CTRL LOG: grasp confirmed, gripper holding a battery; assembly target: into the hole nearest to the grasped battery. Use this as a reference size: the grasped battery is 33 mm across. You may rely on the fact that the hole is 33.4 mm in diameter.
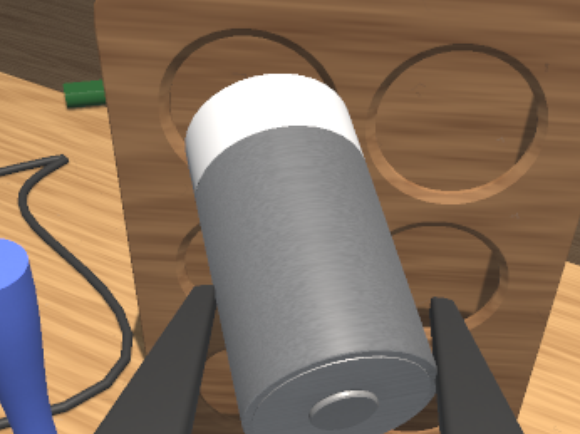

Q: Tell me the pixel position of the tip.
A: x=268, y=138
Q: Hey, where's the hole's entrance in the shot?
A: x=250, y=116
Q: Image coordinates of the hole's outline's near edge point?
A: x=262, y=40
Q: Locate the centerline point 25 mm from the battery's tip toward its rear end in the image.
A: x=295, y=236
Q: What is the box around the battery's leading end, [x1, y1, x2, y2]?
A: [184, 72, 349, 196]
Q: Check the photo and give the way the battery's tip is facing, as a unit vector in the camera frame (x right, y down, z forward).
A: [-0.25, -0.83, 0.50]
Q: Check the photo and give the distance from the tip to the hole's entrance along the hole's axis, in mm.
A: 7.9
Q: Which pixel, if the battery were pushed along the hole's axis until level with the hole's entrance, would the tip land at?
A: x=272, y=117
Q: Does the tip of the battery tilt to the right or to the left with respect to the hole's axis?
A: left
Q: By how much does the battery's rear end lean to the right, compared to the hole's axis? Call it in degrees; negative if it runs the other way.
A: 17.8
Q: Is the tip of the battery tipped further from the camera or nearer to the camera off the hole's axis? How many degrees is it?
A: 10.1° nearer
